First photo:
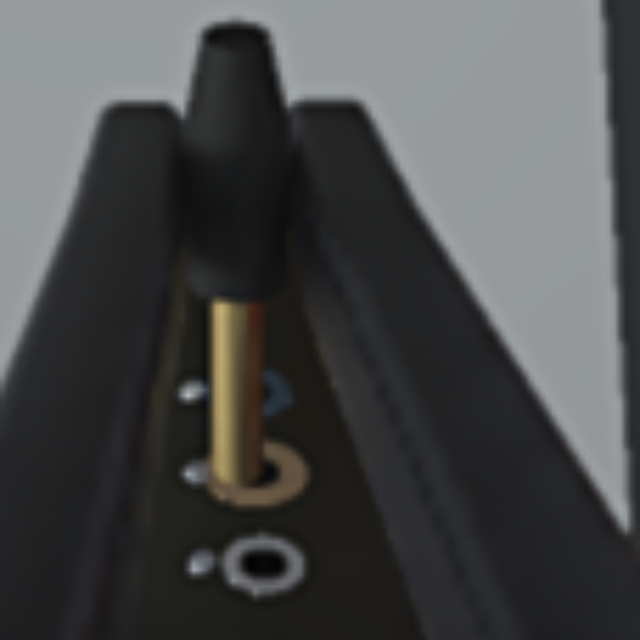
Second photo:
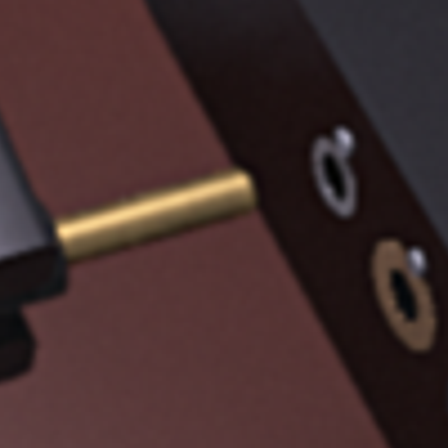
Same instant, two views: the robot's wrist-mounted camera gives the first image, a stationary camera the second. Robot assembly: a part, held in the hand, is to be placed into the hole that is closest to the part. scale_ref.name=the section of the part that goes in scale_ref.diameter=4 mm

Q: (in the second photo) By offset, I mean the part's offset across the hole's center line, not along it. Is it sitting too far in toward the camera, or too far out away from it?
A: Too far in toward the camera
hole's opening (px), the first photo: [263, 564]
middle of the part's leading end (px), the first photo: [239, 475]
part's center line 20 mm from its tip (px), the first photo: [237, 253]
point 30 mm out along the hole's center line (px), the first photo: [261, 233]
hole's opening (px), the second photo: [334, 176]
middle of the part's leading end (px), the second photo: [248, 189]
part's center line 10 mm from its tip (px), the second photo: [138, 221]
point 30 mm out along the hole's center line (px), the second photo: [5, 272]
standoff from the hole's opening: 8 mm
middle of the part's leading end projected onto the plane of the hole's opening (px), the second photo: [338, 163]
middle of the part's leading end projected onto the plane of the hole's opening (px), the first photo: [239, 564]
